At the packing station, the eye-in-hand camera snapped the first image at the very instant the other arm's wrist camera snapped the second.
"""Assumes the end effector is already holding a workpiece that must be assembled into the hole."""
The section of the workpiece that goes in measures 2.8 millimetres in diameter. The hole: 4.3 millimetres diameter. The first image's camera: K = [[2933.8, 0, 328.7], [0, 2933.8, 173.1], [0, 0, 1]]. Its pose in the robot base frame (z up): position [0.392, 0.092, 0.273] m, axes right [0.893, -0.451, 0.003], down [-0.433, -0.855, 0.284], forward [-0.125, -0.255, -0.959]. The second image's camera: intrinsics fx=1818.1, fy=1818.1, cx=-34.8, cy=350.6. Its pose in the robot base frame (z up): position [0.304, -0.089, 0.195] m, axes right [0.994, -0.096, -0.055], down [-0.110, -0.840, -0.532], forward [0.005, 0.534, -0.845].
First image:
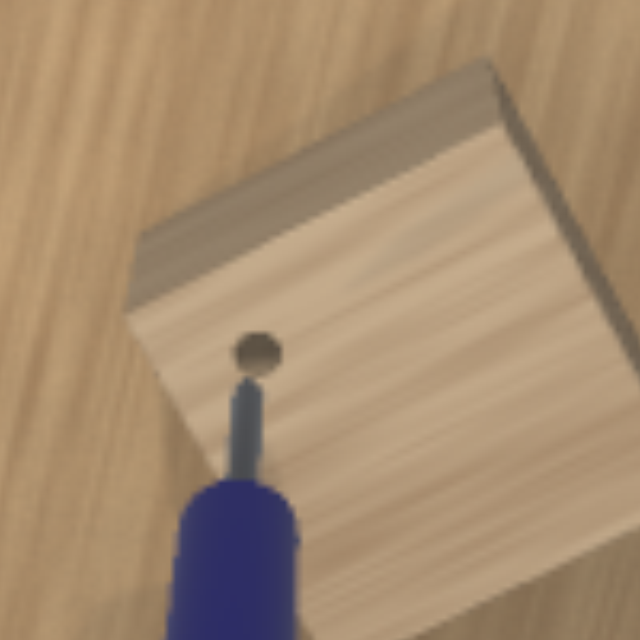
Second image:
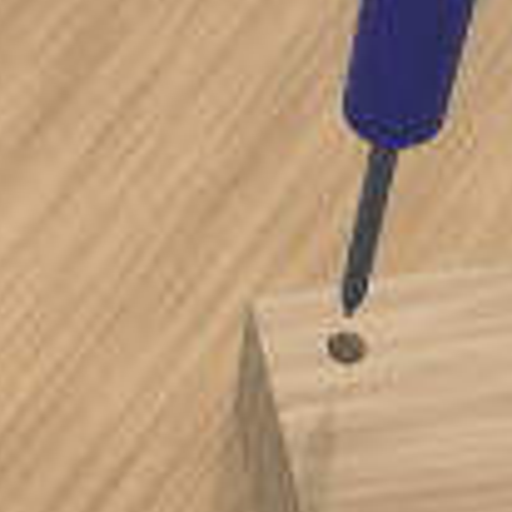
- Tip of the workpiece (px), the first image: (249, 378)
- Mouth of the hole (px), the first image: (258, 354)
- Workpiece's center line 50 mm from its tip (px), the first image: (232, 624)
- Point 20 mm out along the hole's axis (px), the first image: (253, 436)
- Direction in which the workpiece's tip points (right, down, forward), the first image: [0.00, -0.28, 0.96]
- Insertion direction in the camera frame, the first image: [0.00, -0.28, 0.96]
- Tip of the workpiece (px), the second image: (348, 315)
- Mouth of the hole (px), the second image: (346, 348)
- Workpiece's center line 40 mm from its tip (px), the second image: (403, 66)
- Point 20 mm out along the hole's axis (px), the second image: (371, 241)
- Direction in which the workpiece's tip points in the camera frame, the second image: [0.06, 0.53, 0.84]
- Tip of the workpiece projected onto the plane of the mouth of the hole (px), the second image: (341, 346)
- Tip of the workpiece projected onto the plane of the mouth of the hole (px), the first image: (250, 354)
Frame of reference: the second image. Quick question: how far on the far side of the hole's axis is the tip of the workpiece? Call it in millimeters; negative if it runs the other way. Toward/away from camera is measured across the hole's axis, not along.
0.0
